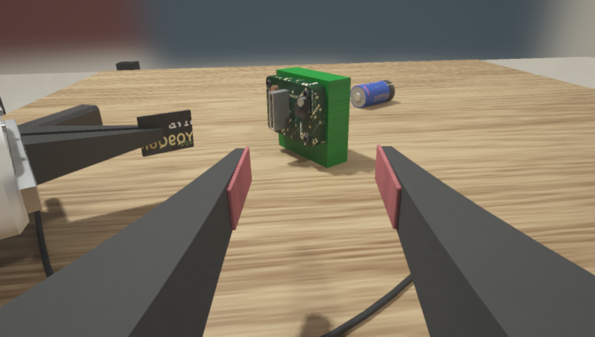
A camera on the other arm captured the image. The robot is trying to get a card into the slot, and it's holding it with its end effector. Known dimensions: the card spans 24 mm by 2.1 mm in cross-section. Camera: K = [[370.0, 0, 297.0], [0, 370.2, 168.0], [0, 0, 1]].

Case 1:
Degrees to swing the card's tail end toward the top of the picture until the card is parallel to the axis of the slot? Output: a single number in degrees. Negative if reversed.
-2.0
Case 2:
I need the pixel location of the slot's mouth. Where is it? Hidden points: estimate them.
[271, 111]
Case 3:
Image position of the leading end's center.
[191, 128]
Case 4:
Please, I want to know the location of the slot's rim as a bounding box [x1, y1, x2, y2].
[269, 94, 273, 128]
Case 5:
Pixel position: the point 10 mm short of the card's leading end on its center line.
[176, 131]
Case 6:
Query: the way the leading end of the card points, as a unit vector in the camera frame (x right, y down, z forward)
[0.78, -0.22, 0.58]
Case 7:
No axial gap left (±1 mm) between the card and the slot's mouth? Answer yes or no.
no
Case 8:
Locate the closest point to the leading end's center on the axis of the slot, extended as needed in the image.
[191, 128]
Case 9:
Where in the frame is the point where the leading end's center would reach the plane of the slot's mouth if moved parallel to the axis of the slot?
[271, 111]
